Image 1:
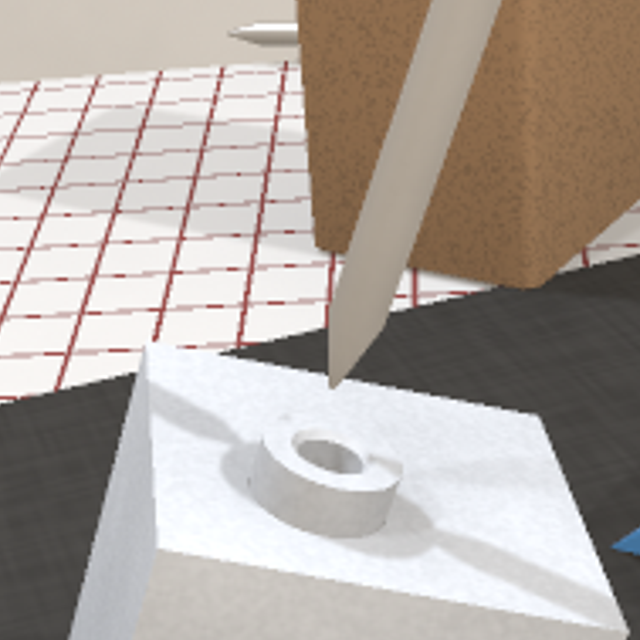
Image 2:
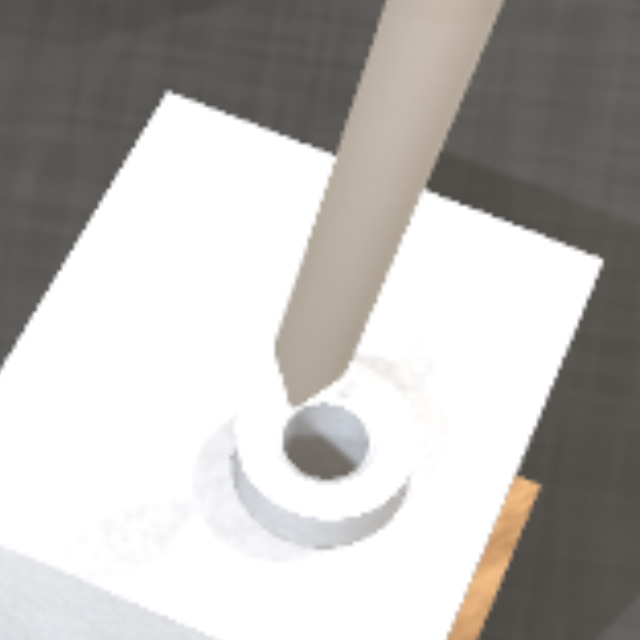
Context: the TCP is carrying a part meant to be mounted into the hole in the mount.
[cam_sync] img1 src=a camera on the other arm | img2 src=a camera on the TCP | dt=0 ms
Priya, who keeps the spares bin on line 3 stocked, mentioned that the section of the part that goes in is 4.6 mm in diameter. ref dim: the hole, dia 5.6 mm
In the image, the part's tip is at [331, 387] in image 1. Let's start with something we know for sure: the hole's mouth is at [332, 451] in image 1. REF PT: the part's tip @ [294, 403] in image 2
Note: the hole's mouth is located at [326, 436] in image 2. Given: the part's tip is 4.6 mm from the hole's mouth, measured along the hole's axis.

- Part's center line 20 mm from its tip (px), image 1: [407, 169]
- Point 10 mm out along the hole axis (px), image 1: [368, 343]
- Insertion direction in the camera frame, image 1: [-0.22, 0.82, 0.52]
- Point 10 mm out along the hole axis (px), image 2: [340, 356]
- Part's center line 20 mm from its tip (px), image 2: [357, 233]
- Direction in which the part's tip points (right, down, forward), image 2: [-0.15, 0.41, 0.90]
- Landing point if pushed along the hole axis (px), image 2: [289, 437]
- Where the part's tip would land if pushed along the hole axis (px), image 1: [316, 435]
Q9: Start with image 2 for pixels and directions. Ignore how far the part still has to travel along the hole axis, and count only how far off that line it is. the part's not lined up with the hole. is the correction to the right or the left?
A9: to the right
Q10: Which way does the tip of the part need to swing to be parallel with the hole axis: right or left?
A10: Right
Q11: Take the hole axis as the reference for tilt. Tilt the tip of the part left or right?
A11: Right
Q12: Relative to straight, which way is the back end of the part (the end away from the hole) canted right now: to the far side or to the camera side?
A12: Camera side
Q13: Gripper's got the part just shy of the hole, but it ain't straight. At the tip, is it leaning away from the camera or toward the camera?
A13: Away
